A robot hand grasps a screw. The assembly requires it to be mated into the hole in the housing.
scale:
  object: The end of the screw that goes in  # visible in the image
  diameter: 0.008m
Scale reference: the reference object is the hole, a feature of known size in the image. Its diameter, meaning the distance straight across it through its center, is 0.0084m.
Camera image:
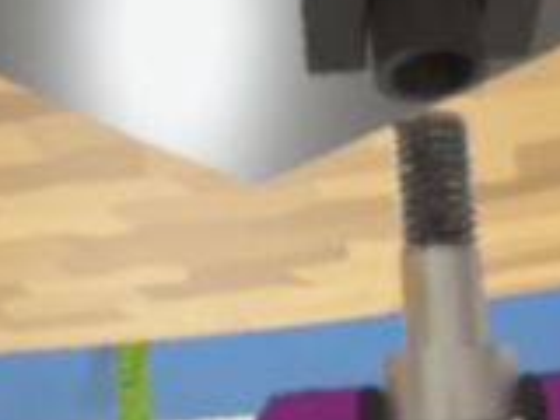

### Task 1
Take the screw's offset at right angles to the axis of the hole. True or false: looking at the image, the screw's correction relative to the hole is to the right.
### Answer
True

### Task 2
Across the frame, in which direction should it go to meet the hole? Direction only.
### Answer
right
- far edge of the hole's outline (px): x=435, y=95
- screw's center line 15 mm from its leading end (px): x=441, y=273
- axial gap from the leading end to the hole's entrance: 2.7 mm
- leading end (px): x=430, y=121
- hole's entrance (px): x=432, y=74

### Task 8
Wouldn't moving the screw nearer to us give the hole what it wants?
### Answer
Yes

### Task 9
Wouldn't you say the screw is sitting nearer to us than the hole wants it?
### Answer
No

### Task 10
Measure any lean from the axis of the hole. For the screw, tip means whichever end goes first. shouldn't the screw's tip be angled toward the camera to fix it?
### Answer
no

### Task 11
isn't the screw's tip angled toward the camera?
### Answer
yes
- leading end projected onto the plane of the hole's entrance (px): x=426, y=97

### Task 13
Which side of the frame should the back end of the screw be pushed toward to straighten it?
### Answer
Right
